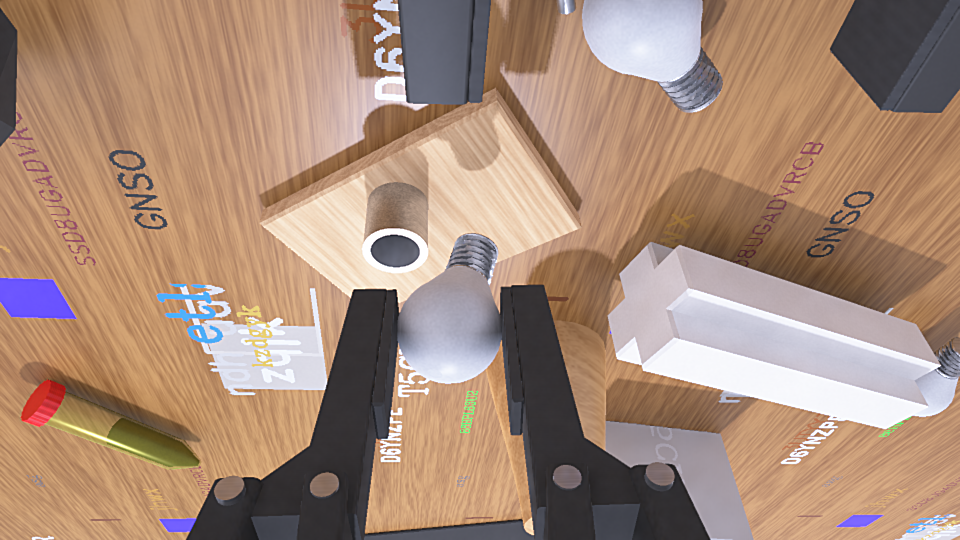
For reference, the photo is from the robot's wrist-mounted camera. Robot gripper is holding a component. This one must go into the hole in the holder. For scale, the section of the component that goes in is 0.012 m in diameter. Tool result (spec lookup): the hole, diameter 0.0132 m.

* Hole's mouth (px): (395, 251)
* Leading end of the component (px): (477, 247)
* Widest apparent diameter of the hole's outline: 51 px
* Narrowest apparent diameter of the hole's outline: 34 px
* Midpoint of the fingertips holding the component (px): (449, 304)
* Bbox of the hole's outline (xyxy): [370, 234, 420, 267]
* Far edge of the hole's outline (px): (396, 267)
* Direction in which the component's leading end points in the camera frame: [0.24, -0.74, 0.63]
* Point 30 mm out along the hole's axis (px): (390, 346)
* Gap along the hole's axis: 1.7 mm
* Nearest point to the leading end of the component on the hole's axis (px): (395, 256)
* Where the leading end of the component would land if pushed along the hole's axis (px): (476, 243)
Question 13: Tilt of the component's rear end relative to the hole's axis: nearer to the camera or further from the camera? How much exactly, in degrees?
1° further
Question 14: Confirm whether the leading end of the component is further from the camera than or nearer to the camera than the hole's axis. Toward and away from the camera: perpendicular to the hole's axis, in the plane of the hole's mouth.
Nearer
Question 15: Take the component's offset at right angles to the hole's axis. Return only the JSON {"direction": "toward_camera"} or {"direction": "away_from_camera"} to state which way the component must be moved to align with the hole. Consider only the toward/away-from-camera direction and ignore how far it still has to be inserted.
{"direction": "away_from_camera"}
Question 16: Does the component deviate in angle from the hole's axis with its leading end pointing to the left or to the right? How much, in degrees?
16° right
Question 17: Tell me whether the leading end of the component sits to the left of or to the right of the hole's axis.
Right
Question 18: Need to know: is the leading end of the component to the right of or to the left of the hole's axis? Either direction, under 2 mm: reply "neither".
Right
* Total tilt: 16°
